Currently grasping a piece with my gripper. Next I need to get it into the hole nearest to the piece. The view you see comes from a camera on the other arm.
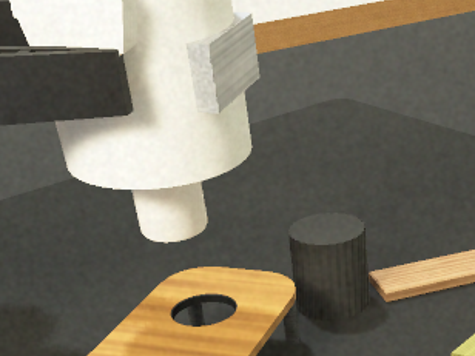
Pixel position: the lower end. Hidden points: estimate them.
[174, 227]
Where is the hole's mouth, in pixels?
[204, 309]
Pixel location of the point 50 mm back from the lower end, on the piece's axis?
[140, 55]
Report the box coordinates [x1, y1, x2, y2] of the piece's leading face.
[143, 212, 206, 242]
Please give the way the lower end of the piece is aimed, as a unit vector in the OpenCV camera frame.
[0.05, 0.80, 0.59]
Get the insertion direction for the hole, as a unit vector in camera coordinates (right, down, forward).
[0.05, 0.83, 0.55]
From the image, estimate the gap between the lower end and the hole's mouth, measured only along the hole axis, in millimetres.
29.0 mm
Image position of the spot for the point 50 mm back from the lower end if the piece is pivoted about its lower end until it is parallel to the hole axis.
[143, 52]
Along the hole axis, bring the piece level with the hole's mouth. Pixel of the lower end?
[190, 313]
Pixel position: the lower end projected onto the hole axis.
[189, 223]
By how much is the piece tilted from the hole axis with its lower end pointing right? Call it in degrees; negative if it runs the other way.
+1
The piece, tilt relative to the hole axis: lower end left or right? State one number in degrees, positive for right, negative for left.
+1
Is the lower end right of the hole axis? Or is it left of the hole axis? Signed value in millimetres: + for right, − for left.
-4.3
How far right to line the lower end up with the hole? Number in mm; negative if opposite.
+4.3
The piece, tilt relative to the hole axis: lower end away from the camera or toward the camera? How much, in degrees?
away, 3°
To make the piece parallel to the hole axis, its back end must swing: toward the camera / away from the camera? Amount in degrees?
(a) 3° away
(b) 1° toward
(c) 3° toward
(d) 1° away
a
